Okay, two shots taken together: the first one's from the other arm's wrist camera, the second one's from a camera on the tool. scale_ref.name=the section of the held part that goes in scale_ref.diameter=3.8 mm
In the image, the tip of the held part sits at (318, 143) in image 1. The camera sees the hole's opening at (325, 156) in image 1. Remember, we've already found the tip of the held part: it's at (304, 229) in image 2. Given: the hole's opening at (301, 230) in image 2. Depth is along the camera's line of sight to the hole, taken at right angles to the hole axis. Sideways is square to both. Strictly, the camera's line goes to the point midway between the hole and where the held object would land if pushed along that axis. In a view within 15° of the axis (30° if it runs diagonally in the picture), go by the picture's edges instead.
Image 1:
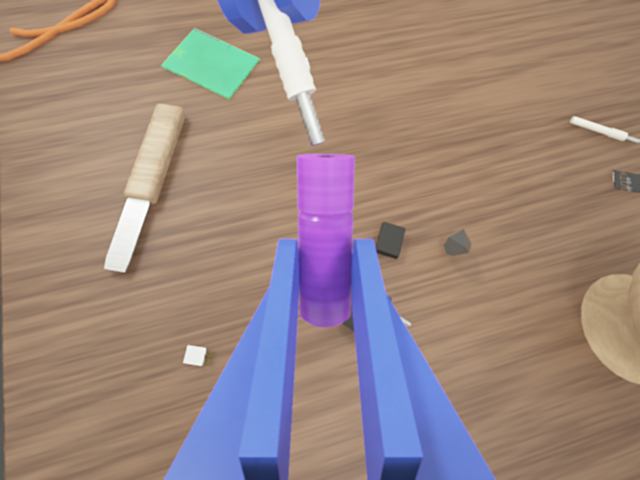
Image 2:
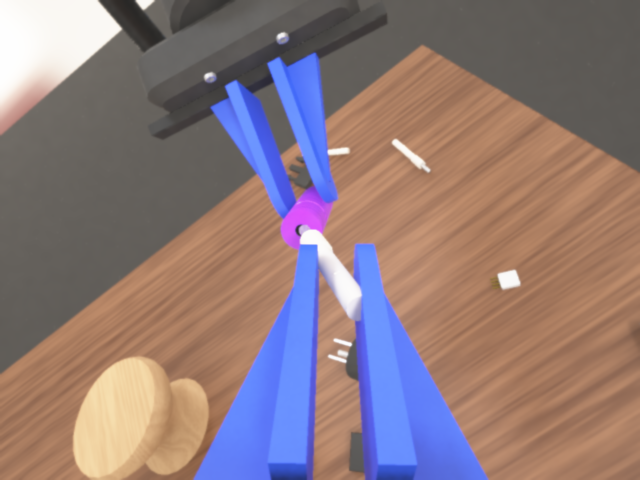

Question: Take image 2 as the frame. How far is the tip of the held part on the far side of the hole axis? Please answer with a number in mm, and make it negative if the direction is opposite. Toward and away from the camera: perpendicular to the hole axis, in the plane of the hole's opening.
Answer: -1.9
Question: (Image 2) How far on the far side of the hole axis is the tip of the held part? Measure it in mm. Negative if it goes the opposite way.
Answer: -1.9
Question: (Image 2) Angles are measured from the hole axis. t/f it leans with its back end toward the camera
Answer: true
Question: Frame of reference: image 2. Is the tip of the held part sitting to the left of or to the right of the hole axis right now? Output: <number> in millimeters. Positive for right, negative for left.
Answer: +0.7
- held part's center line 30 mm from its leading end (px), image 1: (278, 25)
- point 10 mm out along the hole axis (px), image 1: (325, 116)
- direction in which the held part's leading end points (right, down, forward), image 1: [0.32, 0.94, 0.15]
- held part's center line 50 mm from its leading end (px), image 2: (346, 289)
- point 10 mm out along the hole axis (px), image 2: (296, 239)
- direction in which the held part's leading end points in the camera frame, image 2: [-0.24, -0.30, 0.92]
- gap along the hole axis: 3.3 mm
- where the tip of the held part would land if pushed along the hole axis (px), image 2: (305, 227)
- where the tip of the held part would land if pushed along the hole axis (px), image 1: (318, 156)
